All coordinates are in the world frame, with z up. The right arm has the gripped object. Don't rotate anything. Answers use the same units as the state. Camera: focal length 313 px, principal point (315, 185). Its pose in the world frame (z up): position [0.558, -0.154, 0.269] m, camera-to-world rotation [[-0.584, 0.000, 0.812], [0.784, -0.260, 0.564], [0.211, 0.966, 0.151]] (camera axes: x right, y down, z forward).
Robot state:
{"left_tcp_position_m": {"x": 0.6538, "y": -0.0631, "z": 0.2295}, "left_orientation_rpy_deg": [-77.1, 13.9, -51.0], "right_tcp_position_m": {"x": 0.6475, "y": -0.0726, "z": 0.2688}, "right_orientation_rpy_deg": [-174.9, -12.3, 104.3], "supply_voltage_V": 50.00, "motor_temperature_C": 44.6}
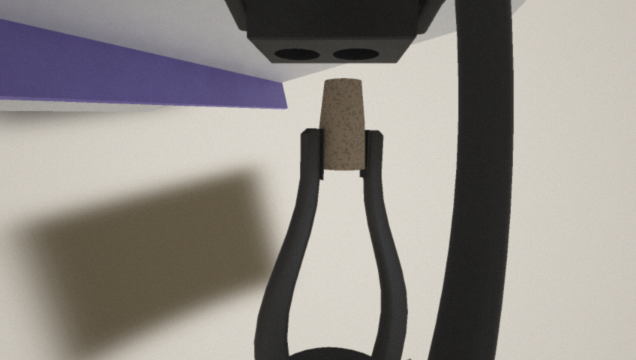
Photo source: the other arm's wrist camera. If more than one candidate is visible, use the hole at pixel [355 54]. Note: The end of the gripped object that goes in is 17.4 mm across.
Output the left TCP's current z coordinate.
0.2295

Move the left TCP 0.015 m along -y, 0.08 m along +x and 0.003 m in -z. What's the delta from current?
{"x": 0.0800, "y": -0.0150, "z": -0.0030}
